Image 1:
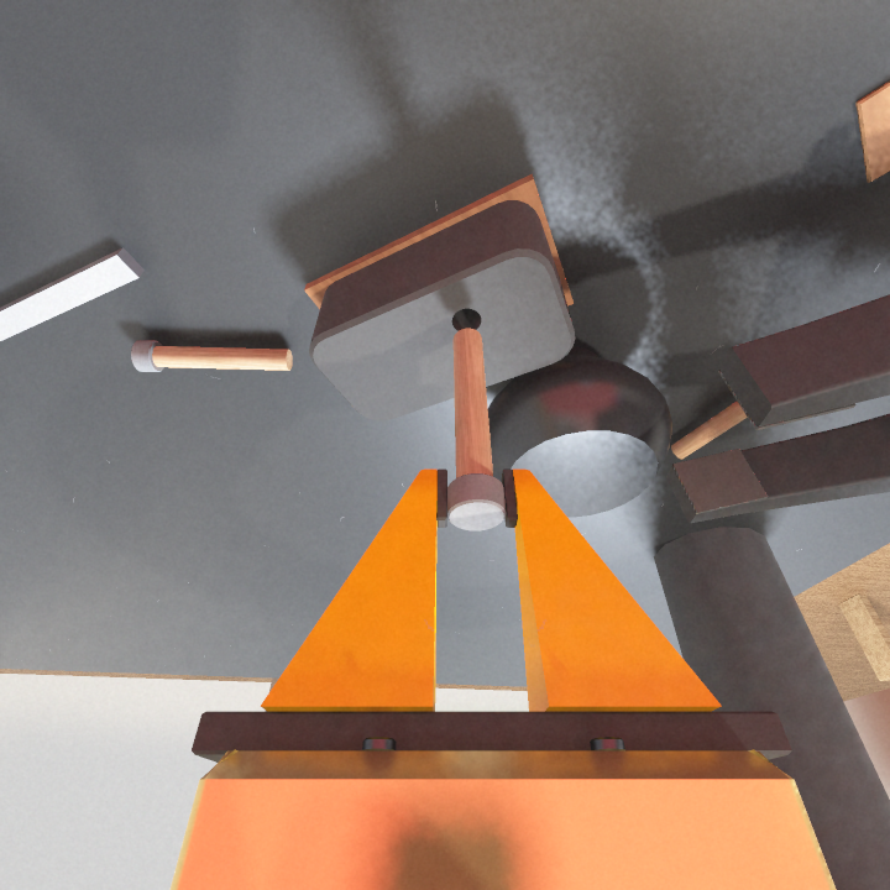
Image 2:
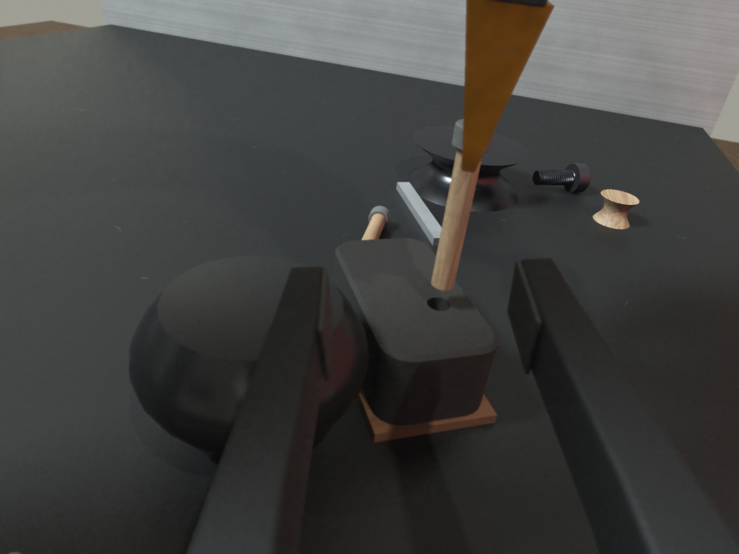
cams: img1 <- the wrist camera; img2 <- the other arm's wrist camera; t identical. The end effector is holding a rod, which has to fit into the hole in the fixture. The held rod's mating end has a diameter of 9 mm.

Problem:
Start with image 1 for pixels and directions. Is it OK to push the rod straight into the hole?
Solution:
Yes. It's lined up and straight, so slide it straight in.
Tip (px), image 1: [467, 340]
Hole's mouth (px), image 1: [466, 321]
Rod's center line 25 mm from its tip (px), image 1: [470, 396]
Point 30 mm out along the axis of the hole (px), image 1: [469, 384]
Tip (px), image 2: [442, 284]
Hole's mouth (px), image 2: [438, 304]
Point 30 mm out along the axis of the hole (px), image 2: [452, 238]
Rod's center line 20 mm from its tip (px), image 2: [451, 239]
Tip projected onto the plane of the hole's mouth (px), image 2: [438, 303]
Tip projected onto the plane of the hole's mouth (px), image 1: [466, 321]
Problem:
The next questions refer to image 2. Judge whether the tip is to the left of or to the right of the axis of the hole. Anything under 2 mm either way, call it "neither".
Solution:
neither
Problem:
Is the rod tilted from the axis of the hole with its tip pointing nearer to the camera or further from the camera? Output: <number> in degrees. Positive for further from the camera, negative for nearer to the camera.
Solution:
0.1
